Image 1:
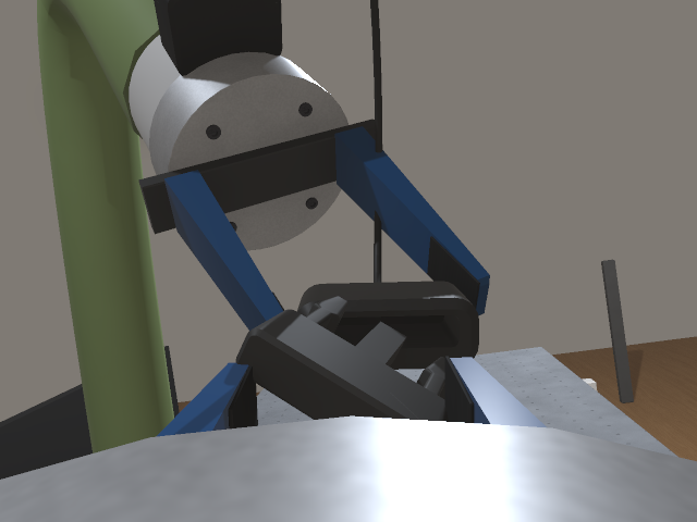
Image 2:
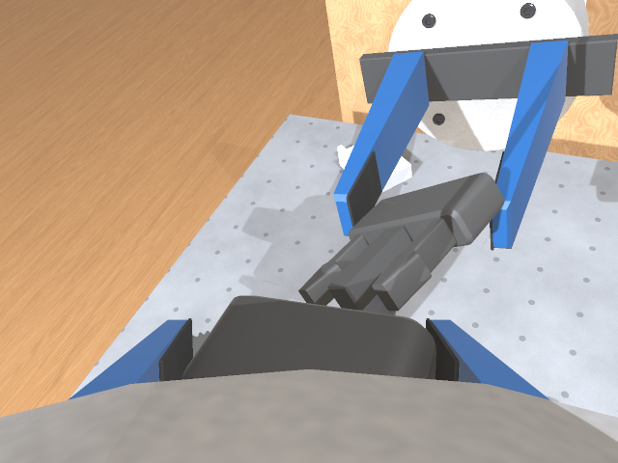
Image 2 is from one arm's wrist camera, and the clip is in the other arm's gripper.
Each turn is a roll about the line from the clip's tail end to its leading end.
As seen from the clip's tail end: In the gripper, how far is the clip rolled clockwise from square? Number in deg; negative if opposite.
+27.6

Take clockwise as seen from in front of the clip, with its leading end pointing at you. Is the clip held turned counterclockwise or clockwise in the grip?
counterclockwise
